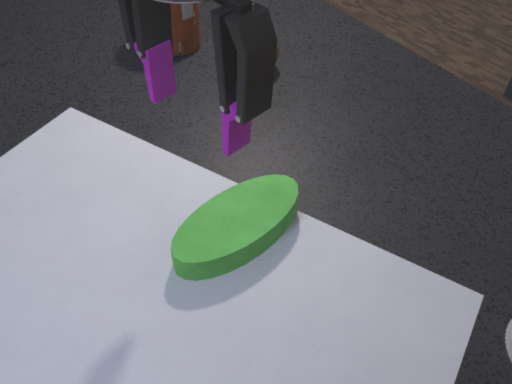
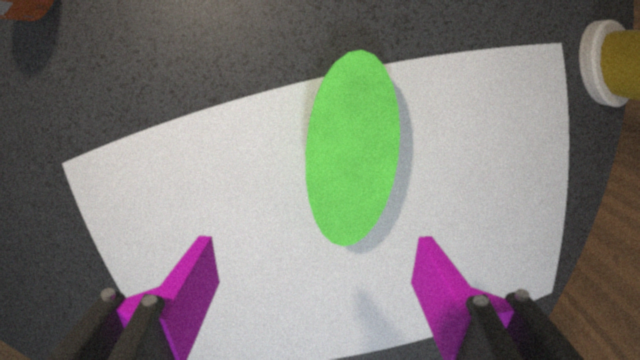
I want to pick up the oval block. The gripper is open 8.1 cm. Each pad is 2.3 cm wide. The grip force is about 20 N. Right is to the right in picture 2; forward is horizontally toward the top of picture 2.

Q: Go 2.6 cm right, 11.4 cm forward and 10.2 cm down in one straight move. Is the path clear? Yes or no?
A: Yes
